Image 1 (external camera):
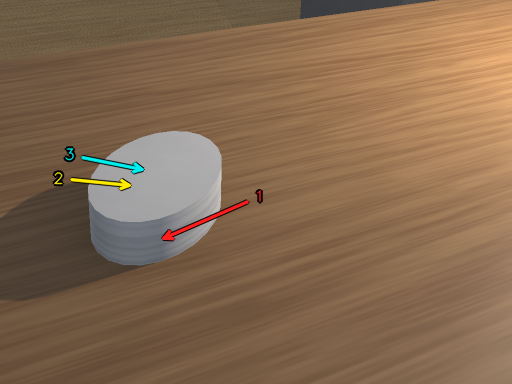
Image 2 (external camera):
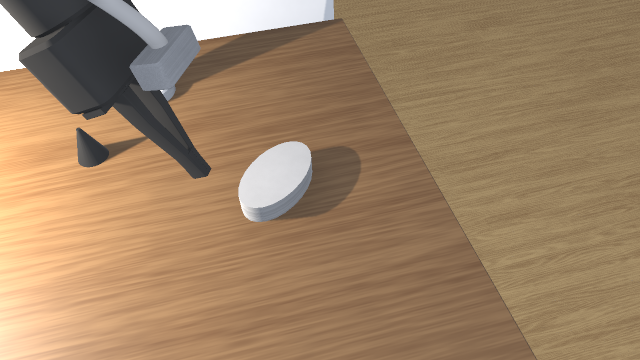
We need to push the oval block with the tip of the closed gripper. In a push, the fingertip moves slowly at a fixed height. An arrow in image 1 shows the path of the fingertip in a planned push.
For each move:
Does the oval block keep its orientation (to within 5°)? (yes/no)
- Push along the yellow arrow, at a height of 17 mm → yes
